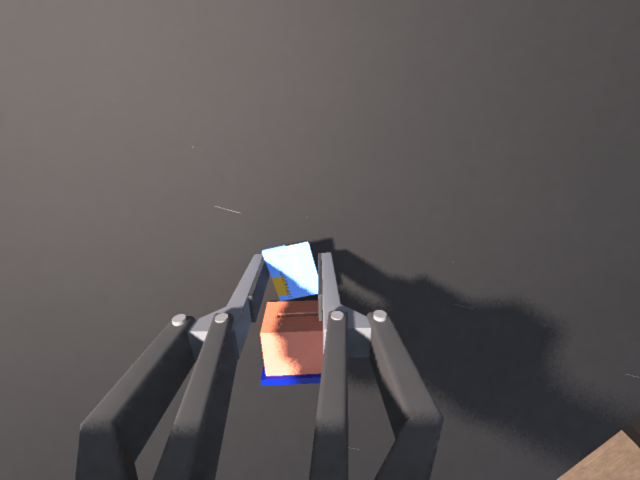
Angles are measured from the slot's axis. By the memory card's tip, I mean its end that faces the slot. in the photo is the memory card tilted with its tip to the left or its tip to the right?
right
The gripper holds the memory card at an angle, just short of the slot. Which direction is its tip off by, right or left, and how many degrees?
Right, 12.4 degrees
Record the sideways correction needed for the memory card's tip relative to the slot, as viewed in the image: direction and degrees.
Left, 12.4°
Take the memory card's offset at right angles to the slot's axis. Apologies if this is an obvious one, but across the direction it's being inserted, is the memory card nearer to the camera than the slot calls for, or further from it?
nearer
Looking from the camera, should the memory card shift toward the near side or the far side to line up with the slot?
Far side
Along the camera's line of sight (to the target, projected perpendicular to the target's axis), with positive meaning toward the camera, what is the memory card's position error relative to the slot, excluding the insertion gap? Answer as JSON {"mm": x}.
{"mm": 8}
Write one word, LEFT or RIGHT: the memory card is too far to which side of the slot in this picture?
RIGHT
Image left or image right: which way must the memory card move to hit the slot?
Image left
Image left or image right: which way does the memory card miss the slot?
Image right
